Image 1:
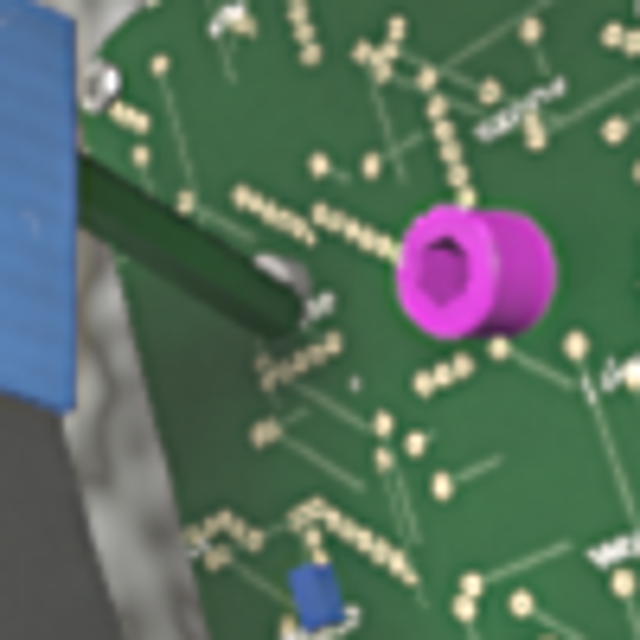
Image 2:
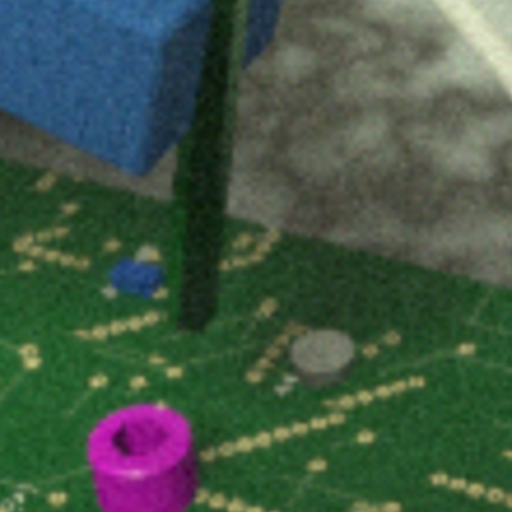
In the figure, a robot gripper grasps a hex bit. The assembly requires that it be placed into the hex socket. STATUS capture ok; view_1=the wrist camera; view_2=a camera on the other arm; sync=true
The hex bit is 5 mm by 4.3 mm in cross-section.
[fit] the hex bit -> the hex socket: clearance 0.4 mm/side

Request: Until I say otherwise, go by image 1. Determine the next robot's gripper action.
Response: Swing the hex bit's rear end 20° down in the image and 3° away from the camera, pivoting on its tip. Shift the hex bit 4 mm up in the image and 10 mm towards the camera. Then slide it straight in.
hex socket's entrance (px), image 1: [443, 271]
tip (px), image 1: [282, 315]
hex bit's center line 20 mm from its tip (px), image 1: [115, 211]
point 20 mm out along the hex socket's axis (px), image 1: [259, 257]
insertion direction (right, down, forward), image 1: [0.76, 0.09, 0.64]
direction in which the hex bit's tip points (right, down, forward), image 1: [0.66, 0.43, 0.61]
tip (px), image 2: [189, 315]
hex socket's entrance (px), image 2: [139, 437]
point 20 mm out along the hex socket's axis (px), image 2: [111, 279]
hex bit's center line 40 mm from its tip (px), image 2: [212, 61]
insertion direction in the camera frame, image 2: [-0.01, 0.78, 0.62]
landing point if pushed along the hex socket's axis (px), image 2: [197, 371]
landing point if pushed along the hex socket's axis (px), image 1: [347, 318]
